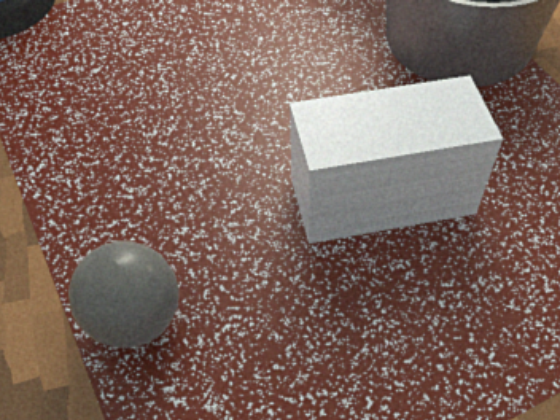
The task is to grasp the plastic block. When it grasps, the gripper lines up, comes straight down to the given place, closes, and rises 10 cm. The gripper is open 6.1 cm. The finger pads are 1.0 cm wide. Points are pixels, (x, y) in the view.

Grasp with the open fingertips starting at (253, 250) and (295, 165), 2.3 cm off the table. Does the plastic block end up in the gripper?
No.
